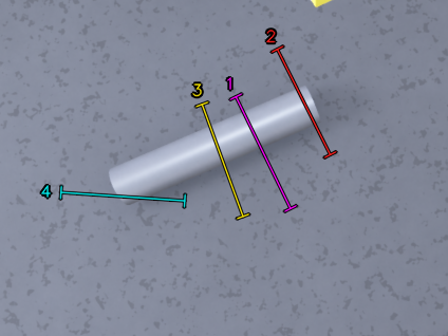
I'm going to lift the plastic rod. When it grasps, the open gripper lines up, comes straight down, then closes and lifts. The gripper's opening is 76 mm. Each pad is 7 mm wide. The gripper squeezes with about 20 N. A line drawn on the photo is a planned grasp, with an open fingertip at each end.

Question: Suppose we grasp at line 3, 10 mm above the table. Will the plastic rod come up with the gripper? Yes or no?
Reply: Yes
